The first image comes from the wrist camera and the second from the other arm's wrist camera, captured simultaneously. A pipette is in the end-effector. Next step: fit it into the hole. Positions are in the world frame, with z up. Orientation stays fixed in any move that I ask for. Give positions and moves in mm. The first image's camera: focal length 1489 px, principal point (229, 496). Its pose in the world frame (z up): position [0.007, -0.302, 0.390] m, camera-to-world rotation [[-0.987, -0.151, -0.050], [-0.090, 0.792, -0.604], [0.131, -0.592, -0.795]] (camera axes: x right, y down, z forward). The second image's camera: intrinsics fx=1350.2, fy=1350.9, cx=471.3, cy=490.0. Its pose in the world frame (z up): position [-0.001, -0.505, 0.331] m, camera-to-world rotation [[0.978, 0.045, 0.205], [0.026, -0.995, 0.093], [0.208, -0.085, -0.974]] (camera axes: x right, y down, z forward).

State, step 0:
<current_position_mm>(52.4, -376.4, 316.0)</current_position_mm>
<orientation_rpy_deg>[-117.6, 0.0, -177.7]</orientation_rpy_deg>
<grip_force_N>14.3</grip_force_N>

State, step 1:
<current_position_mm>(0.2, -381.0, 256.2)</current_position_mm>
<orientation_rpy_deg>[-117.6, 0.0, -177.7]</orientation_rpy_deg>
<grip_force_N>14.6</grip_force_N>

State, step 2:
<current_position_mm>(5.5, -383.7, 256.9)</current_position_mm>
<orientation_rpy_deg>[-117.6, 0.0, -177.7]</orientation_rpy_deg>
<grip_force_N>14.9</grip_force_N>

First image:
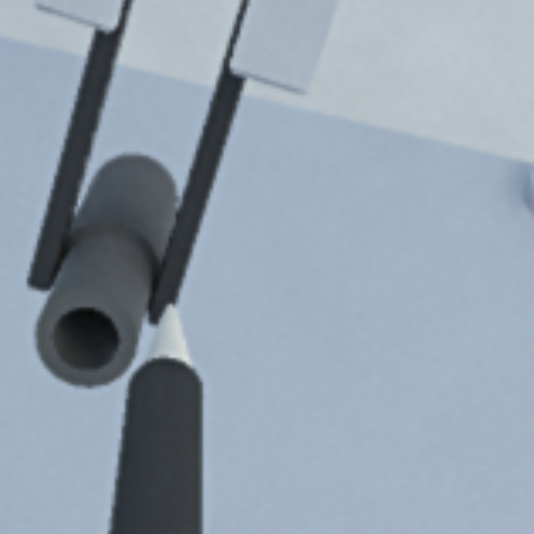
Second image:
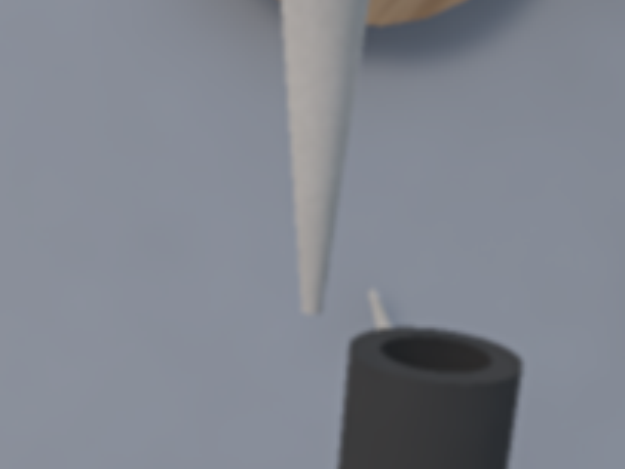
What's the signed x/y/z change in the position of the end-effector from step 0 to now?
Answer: (-46.9, -7.3, -59.1)

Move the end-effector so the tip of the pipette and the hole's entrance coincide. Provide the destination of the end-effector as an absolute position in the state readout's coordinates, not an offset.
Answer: (19.3, -384.6, 245.5)
